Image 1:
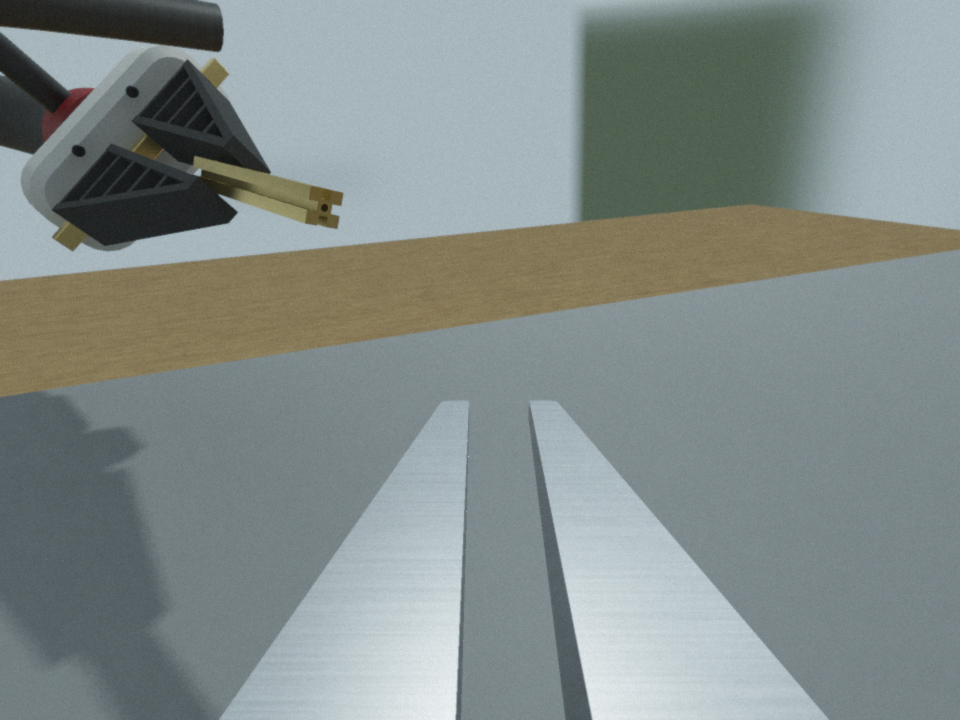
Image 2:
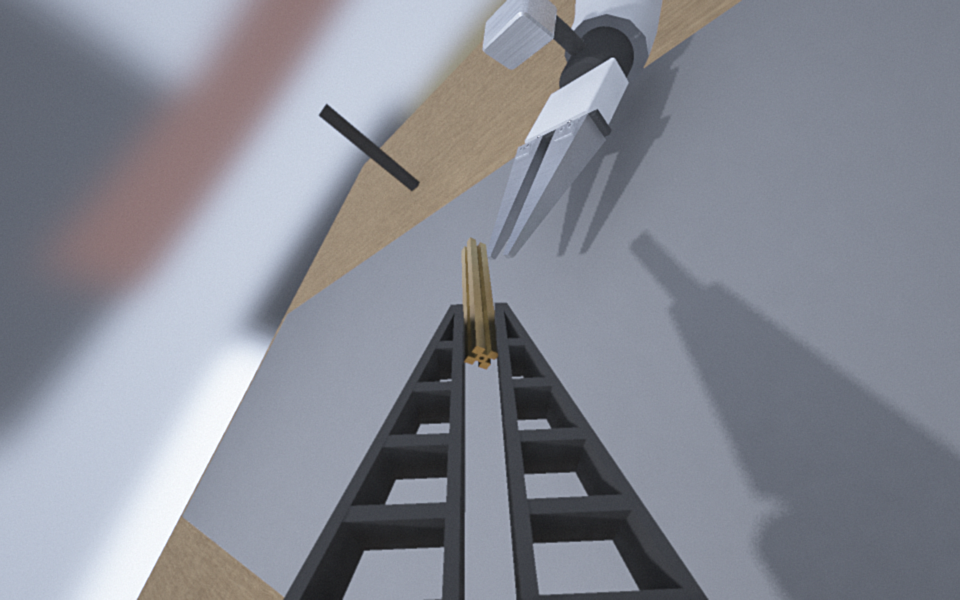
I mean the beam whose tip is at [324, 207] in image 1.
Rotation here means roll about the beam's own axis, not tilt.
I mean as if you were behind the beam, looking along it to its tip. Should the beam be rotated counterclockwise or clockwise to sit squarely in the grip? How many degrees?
counterclockwise, 31°
